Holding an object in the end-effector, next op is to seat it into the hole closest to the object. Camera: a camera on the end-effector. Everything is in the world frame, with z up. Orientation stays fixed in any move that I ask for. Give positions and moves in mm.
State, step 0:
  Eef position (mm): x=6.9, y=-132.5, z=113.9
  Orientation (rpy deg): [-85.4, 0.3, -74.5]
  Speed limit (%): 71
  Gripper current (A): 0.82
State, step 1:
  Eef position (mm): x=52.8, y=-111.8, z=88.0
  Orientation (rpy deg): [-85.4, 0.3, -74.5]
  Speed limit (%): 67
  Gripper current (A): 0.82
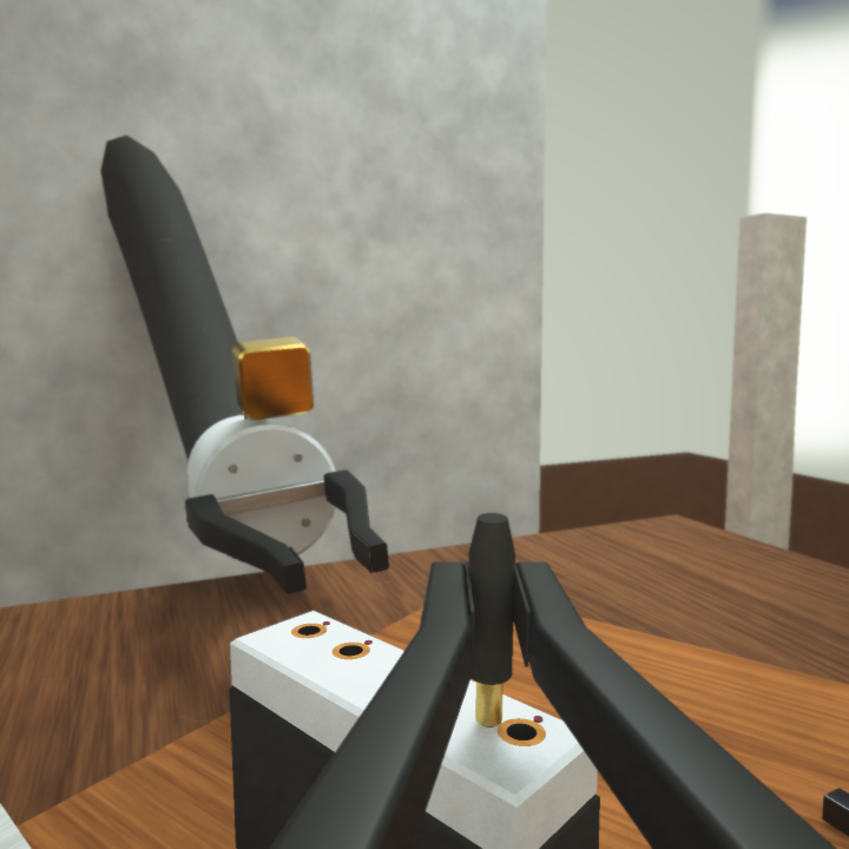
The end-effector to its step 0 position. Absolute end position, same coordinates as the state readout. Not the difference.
x=6.9, y=-132.5, z=113.9
